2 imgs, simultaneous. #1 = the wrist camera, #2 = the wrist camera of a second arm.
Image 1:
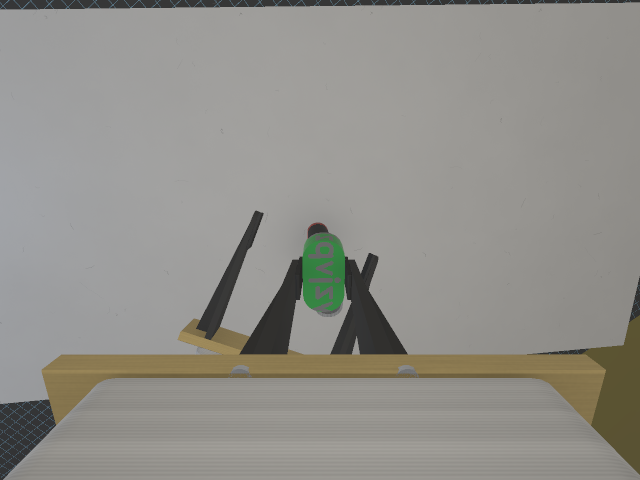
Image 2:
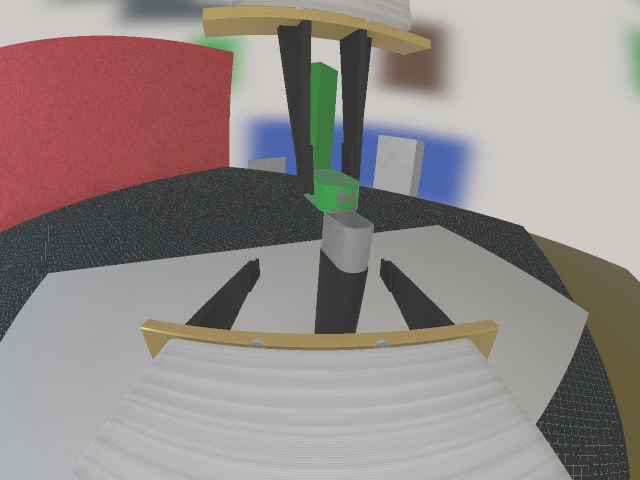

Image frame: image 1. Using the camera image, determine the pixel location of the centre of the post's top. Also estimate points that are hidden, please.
[328, 290]

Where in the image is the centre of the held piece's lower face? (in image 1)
[323, 266]

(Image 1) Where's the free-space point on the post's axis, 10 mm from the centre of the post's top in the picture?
[330, 298]

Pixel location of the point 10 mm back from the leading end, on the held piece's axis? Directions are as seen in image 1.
[323, 274]

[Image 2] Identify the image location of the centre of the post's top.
[347, 216]

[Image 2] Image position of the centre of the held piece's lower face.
[329, 201]

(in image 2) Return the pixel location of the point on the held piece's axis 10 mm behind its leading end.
[330, 182]

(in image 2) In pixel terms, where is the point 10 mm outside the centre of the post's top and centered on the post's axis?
[349, 196]

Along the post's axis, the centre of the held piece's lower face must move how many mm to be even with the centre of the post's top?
3.9 mm

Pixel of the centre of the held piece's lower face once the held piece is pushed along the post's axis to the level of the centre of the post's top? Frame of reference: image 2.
[328, 208]

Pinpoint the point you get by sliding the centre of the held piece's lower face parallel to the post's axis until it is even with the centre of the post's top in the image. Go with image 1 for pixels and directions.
[322, 263]

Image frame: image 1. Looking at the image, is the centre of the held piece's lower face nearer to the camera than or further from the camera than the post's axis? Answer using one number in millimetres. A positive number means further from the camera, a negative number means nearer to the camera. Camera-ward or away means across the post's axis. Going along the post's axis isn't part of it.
-15.4

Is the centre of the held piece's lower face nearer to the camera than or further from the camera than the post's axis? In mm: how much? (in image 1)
15.4 mm nearer

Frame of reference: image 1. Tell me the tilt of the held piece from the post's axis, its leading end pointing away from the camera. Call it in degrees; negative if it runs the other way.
-2.5

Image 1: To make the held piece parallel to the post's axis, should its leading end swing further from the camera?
Yes

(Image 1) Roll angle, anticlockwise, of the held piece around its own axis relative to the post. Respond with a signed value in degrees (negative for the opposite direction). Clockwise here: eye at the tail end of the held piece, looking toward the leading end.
-0.3

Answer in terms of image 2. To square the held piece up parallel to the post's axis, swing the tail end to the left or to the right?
Right

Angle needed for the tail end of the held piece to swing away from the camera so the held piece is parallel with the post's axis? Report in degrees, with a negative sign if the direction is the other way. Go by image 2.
4.5

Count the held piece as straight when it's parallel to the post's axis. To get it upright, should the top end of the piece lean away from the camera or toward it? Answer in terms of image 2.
away
